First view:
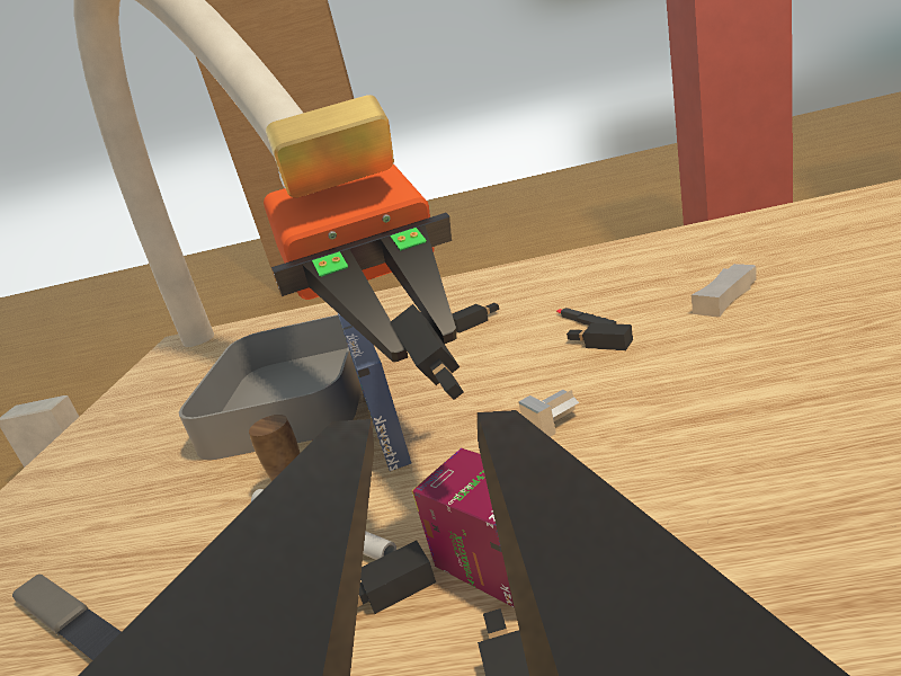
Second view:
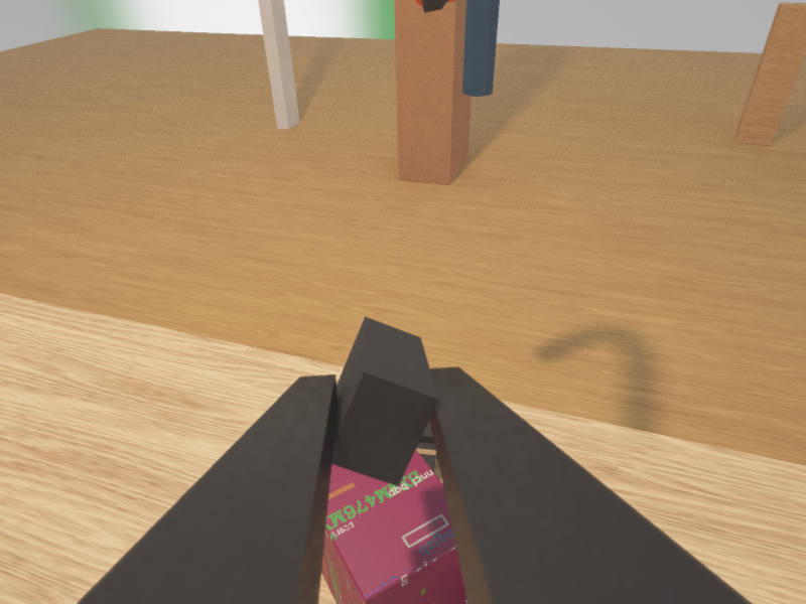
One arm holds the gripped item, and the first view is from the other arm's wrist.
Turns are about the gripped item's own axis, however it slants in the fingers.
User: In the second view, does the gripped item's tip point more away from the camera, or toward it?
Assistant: Away

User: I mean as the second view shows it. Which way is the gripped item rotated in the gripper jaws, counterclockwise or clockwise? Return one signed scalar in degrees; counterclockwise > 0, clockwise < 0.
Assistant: -25

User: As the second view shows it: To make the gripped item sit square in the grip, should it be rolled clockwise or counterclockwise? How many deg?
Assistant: Counterclockwise, 25 deg
